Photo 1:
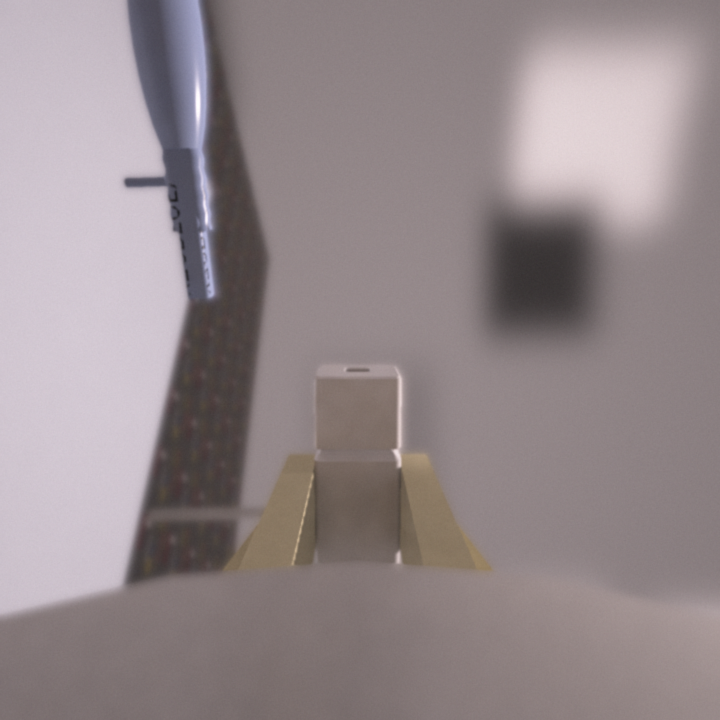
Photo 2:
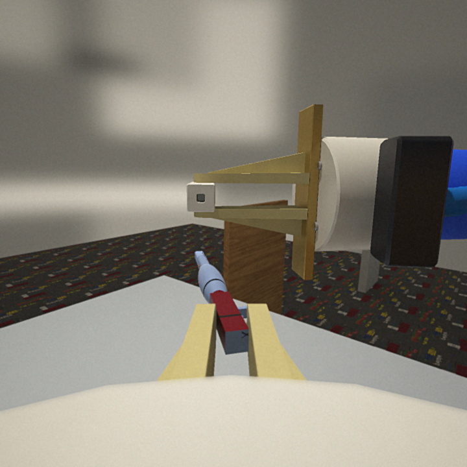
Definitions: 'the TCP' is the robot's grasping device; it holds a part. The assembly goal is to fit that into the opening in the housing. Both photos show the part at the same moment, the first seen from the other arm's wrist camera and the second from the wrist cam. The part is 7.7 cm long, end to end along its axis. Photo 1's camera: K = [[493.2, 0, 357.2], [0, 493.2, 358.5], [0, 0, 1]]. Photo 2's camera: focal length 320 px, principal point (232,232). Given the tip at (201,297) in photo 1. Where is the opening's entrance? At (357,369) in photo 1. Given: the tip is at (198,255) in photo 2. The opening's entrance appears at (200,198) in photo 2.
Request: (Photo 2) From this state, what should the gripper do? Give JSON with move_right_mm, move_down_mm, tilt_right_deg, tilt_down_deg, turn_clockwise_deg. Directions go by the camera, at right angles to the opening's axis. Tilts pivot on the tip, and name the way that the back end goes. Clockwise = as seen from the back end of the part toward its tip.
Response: {"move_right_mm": 0.7, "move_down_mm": -26.3, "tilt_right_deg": -10, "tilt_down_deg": -2, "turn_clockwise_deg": 1}

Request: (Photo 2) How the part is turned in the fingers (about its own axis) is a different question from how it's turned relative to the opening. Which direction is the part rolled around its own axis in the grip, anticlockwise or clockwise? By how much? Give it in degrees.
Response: Hard to tell from this view: probably between 27 deg clockwise and 3 deg anticlockwise. A closer look or another angle would help.

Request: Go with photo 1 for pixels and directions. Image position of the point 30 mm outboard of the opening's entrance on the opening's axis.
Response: (357,187)

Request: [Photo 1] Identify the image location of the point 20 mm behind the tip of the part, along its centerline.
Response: (184,170)

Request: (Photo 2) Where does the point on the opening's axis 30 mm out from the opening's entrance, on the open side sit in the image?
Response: (197,203)

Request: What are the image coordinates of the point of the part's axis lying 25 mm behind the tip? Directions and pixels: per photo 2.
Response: (206,272)

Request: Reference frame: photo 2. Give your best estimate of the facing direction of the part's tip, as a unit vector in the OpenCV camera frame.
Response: [-0.22, -0.21, 0.95]

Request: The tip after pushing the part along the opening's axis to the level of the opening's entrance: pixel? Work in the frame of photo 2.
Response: (200,249)

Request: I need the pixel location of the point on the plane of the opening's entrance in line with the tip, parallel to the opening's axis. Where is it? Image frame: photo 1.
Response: (204,369)

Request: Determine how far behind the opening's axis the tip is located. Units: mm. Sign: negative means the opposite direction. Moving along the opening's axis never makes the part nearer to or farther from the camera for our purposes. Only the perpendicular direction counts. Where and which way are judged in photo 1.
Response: 4.5

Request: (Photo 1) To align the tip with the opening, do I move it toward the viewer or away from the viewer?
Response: toward

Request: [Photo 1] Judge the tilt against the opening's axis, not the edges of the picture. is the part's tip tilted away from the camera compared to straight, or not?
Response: yes

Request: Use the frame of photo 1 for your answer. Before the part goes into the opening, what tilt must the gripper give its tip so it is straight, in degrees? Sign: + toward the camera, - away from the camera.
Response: +10°
